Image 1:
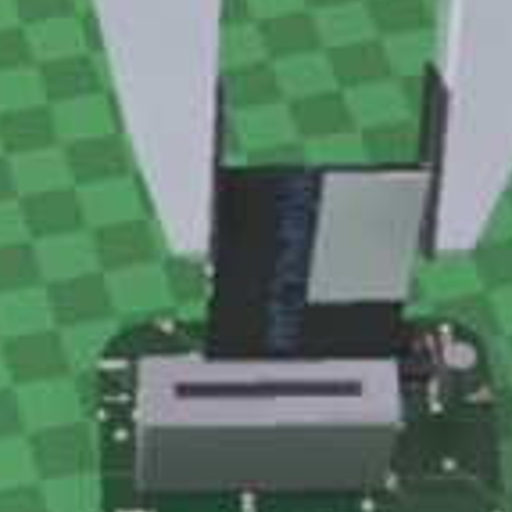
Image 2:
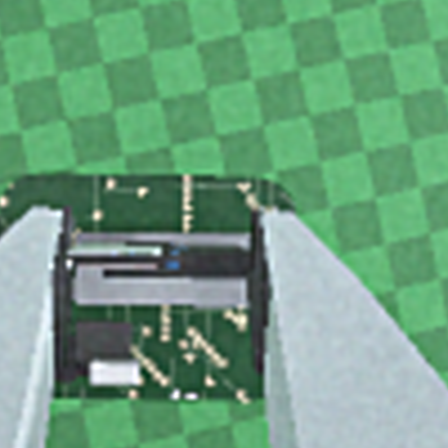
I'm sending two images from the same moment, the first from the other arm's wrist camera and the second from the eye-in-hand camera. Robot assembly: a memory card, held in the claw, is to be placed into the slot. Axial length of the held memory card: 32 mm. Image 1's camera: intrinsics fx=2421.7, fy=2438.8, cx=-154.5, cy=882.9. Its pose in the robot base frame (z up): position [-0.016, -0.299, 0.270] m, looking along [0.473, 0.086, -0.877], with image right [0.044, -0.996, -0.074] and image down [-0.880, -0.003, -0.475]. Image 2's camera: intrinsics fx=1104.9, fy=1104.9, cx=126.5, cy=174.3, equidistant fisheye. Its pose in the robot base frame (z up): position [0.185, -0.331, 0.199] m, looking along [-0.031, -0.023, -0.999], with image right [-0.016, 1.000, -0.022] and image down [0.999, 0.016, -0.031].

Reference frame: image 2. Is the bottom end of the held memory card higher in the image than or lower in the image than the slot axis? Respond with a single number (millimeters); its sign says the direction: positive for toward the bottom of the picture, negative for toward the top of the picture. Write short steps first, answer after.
Leading end at (161, 249), slot at (176, 270)
Gap along the axis ≈ 10.9 mm
Pushed straight in, it lands at (160, 247)
Its miss has a component of 23.3 px toward the top of the picture
Scale that way ≈ 6.02 px/mm
Offset = 23.3 / 6.02 = 3.9 mm
So: -3.9
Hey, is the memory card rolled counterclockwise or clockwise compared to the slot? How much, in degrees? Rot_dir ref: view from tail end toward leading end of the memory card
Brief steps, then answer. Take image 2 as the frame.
Across its leading end, its midline runs from (84, 248) to (238, 250)
Matched to the slot, that would run from (84, 248) to (238, 250)
So it's rolled about 0°
So: 0 degrees
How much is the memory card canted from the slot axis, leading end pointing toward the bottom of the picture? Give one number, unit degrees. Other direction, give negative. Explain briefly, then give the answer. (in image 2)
Leading end at (161, 249)
30 mm back along its center line: (161, 260)
If it were straight, that would be at (163, 257)
The difference has a component of 2.2 px toward the bottom of the picture
At about 7.76 px/mm, that's 2.2 / 7.76 = 0.3 mm
Its tail end leans asin(0.3 / 30) = 1° that way, so its leading end points toward the top of the picture
So: -1
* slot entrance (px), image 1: (268, 389)
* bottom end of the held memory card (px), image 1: (297, 356)
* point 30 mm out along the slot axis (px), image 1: (288, 226)
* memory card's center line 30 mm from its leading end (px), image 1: (322, 182)
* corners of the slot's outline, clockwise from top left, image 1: (174, 382), (362, 379), (363, 396), (174, 398)
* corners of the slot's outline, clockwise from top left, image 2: (102, 260), (250, 263), (250, 279), (101, 277)
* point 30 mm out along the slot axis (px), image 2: (181, 282)
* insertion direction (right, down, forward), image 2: [0.02, 0.03, 1.00]
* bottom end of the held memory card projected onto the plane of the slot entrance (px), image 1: (290, 412)
